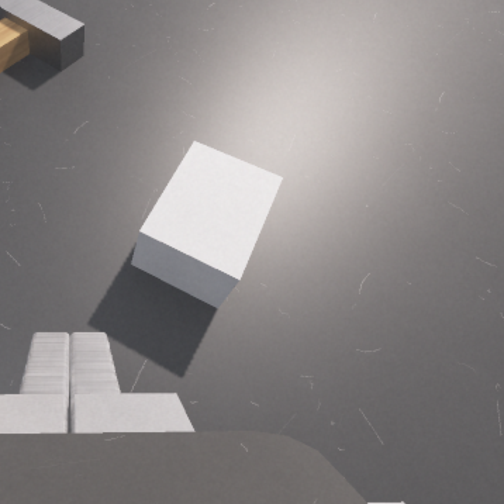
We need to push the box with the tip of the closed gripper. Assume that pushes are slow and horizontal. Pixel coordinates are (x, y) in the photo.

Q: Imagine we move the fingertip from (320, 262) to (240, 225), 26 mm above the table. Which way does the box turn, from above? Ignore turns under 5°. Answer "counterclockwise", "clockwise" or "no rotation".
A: no rotation
